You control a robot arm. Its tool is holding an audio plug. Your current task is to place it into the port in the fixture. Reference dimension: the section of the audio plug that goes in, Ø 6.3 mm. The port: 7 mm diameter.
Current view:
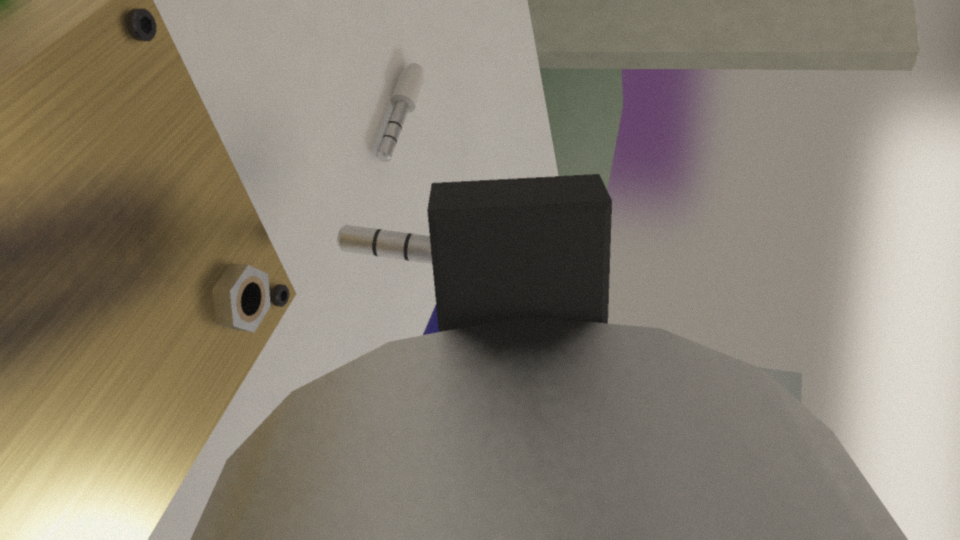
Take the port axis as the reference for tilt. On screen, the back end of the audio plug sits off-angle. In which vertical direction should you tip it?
Up

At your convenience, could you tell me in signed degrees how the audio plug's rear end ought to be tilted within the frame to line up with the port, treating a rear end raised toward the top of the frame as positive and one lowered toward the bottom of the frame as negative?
+2°

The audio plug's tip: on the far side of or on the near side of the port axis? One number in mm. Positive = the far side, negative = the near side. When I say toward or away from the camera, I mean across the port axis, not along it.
23.8

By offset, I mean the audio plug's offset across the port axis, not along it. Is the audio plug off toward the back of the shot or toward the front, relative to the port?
Toward the back

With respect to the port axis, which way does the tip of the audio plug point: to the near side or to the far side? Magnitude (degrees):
Near side, 6 deg
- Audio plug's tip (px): (341, 237)
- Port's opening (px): (251, 299)
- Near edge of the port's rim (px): (240, 298)
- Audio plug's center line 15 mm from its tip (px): (401, 245)
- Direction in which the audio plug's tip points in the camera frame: [-0.97, -0.14, 0.20]
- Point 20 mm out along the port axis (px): (338, 309)
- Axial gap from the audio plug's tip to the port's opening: 5.9 mm
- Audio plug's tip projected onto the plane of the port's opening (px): (319, 235)
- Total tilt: 6 deg
